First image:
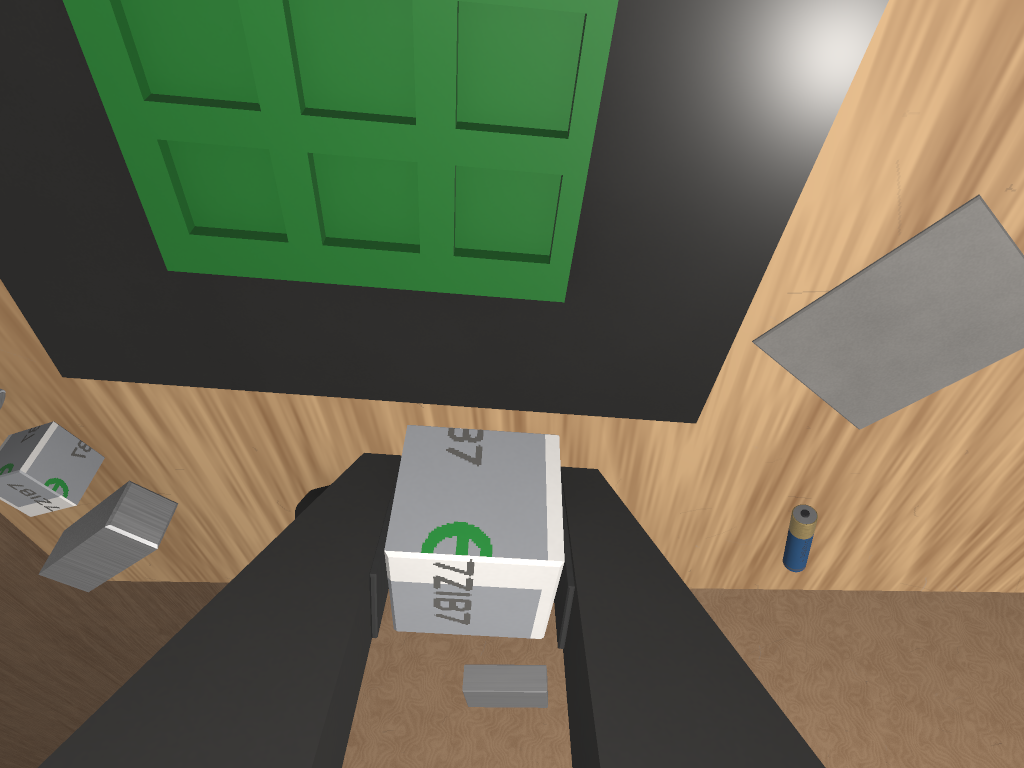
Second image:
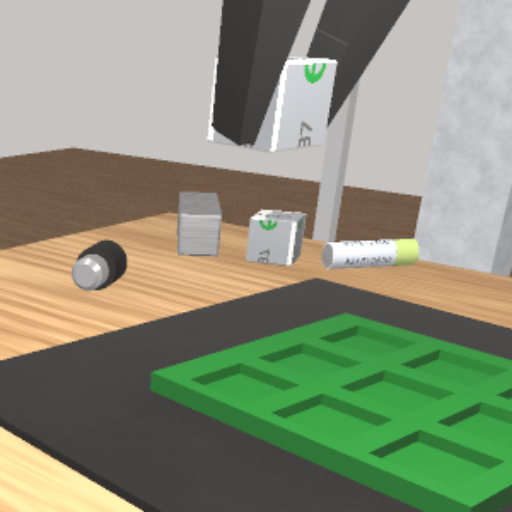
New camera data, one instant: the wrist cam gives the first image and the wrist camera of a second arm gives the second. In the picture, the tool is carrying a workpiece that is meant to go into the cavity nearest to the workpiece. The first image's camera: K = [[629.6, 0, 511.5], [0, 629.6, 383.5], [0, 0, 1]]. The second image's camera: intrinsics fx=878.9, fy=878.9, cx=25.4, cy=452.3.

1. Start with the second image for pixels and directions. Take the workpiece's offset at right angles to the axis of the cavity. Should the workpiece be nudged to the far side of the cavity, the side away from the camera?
No
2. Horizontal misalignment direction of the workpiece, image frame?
left
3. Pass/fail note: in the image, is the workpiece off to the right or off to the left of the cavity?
Off to the left
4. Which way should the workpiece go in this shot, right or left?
It should go right.
